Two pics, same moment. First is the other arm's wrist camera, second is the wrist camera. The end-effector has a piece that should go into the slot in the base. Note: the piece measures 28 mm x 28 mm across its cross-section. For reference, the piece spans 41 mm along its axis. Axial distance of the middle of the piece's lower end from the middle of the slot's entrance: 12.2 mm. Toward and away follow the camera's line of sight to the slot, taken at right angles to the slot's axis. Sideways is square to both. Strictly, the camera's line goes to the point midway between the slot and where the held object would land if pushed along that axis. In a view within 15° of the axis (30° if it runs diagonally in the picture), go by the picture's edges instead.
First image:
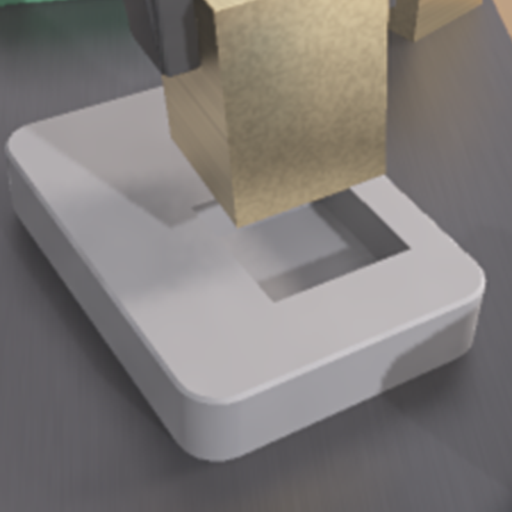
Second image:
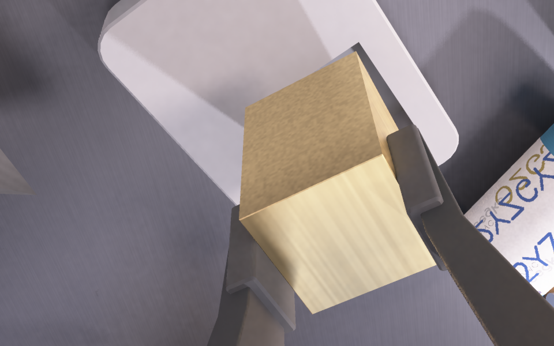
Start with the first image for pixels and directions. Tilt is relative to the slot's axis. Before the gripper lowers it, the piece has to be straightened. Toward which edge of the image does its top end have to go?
Right
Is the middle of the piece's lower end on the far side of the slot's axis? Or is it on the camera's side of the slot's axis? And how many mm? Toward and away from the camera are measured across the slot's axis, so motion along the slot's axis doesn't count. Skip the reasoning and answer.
4 mm to the far side
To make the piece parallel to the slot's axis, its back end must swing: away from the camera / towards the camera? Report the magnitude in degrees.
2° away
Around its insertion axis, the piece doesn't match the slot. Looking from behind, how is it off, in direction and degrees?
Clockwise by 5°
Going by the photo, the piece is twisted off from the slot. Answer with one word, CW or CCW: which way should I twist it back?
CCW
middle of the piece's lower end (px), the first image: (275, 156)
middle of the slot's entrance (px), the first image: (300, 227)
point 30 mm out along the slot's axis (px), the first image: (310, 85)
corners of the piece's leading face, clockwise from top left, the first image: (170, 138), (309, 91), (385, 175), (237, 229)
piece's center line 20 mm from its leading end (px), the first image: (269, 59)
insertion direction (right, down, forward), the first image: [-0.07, 0.72, 0.69]
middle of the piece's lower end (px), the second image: (327, 126)
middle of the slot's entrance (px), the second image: (339, 117)
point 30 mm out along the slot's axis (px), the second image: (364, 183)
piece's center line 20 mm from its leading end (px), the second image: (334, 175)
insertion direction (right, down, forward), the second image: [-0.10, -0.54, 0.84]
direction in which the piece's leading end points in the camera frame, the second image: [-0.01, -0.57, 0.82]
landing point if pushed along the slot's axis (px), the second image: (319, 102)
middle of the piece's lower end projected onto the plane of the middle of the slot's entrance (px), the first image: (273, 210)
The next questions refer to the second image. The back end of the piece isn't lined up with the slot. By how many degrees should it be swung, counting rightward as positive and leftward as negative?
+6°
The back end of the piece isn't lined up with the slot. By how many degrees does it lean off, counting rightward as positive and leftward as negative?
-6°
